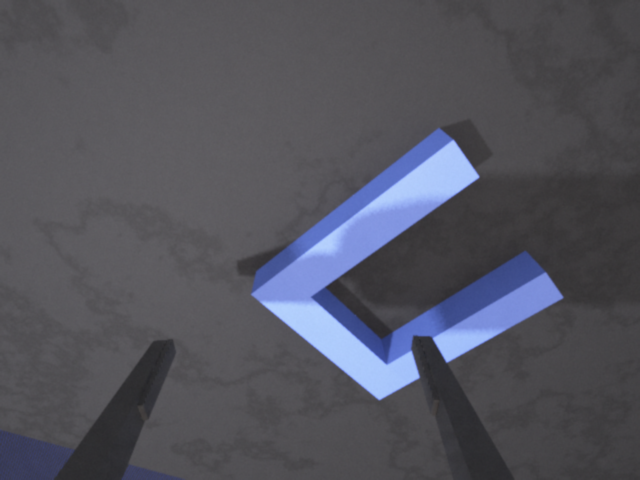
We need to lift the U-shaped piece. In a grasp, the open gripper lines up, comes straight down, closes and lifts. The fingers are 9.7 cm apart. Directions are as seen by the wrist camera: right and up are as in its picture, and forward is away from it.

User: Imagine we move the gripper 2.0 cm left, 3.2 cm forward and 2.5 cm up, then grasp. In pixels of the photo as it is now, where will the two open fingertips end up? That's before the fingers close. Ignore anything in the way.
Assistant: (158, 275) and (355, 272)

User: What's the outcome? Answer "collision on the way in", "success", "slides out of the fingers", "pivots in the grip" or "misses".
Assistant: success

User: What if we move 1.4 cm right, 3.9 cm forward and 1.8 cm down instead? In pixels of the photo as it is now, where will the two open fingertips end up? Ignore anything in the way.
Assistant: (231, 358) and (420, 355)

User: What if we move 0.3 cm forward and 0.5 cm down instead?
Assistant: (177, 355) and (410, 351)

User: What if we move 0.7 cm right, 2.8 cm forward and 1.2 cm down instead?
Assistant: (211, 354) and (412, 351)

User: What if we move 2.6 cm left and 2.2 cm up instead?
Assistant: (110, 290) and (347, 287)

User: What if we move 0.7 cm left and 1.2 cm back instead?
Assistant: (143, 354) and (400, 350)

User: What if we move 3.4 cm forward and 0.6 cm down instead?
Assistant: (201, 338) and (395, 335)

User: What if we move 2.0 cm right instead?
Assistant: (224, 345) and (460, 341)
